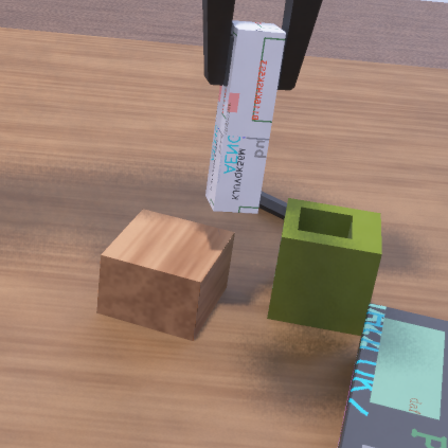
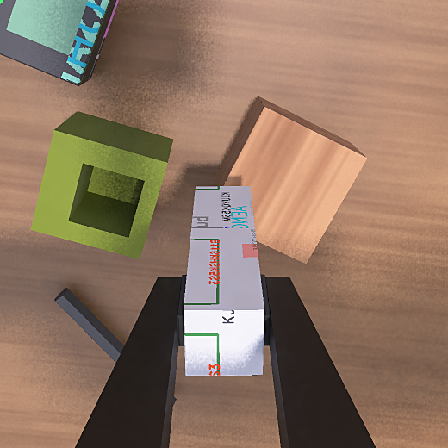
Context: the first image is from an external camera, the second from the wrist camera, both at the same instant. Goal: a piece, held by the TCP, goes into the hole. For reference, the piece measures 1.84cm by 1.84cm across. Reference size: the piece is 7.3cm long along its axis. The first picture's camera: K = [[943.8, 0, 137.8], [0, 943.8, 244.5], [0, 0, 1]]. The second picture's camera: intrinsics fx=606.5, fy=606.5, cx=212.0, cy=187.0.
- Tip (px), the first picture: (231, 204)
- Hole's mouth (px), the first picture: (325, 222)
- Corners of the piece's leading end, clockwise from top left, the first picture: (205, 195), (248, 198), (257, 214), (213, 211)
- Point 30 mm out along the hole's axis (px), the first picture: (339, 157)
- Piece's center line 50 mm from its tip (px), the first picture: (248, 85)
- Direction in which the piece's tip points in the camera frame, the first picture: [-0.10, 0.92, 0.38]
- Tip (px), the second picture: (222, 210)
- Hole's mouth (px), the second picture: (106, 201)
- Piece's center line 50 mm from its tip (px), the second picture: (223, 289)
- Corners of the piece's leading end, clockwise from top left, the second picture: (195, 186), (250, 185), (249, 234), (196, 234)
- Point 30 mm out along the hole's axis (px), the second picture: (90, 231)
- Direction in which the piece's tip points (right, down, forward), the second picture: [0.01, -0.39, 0.92]
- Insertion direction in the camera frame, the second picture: [-0.01, -0.28, 0.96]
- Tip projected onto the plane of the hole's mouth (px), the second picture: (222, 205)
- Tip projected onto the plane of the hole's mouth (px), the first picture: (229, 217)

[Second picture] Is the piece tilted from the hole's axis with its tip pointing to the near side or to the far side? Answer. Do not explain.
Near side

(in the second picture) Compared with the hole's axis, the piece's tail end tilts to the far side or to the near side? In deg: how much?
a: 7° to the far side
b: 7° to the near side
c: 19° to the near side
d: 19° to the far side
a

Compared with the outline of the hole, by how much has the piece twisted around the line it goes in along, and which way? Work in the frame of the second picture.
Anticlockwise, 17°.

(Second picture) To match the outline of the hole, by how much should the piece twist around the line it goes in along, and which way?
Clockwise, 17°.

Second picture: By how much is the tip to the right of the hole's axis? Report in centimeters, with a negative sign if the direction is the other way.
4.0

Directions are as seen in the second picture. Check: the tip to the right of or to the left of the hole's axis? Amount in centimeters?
Right, 4.0 cm
